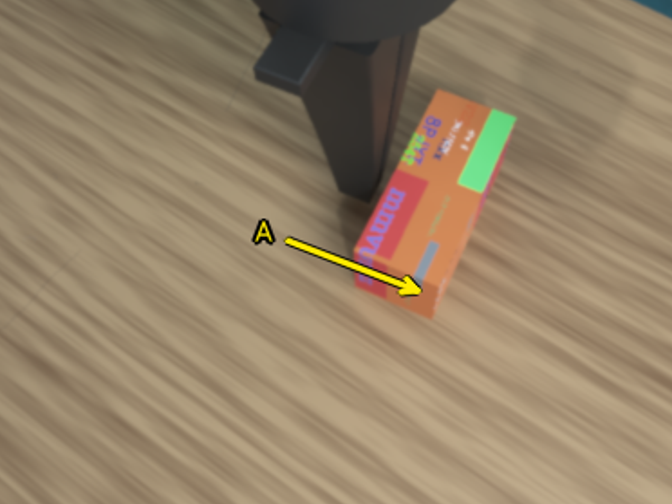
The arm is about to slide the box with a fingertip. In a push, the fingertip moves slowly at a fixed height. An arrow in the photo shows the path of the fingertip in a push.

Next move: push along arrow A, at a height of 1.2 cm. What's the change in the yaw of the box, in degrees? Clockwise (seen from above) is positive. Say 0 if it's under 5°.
-36
